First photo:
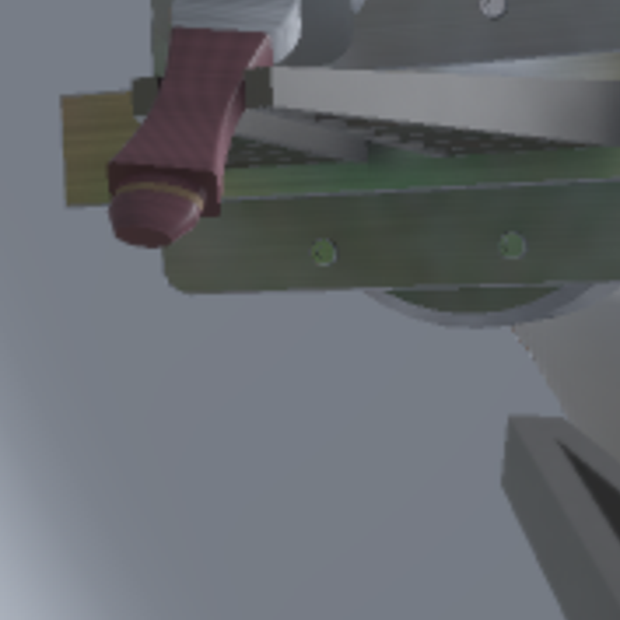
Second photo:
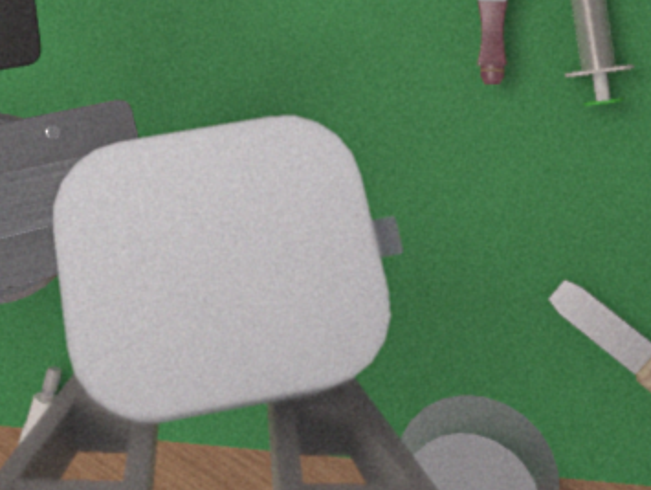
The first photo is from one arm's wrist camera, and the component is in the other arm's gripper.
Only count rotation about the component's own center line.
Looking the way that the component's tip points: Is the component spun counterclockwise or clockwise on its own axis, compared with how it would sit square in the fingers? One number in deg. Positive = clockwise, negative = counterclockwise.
-11

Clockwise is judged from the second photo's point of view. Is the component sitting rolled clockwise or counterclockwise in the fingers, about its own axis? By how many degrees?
counterclockwise, 11°

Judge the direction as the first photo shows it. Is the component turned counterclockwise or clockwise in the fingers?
clockwise
